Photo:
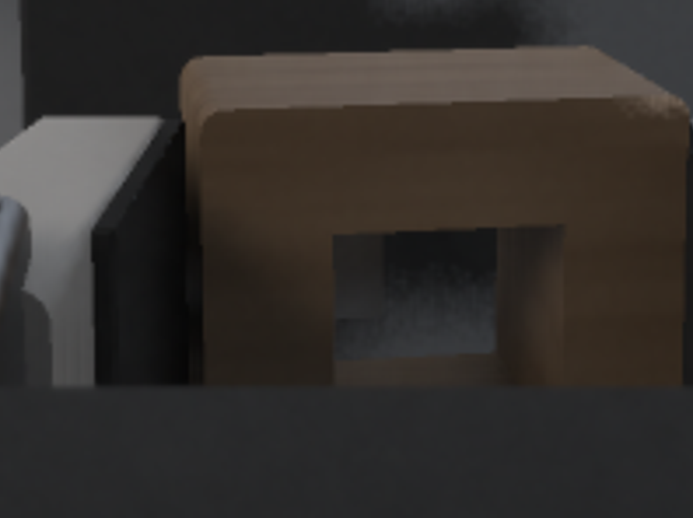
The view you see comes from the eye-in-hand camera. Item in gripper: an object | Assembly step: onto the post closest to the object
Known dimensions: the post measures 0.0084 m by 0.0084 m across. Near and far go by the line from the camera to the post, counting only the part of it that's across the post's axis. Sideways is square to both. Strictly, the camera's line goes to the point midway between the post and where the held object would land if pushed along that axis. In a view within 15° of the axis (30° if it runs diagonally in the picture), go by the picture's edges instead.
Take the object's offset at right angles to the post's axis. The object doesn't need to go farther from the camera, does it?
Yes, it does.

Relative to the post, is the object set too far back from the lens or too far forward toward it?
Too far forward toward the lens, 3.5 mm.

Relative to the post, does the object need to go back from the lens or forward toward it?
Back from the lens, 3.5 mm.

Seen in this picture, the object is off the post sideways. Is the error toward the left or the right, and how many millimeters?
Toward the right, 4.7 mm
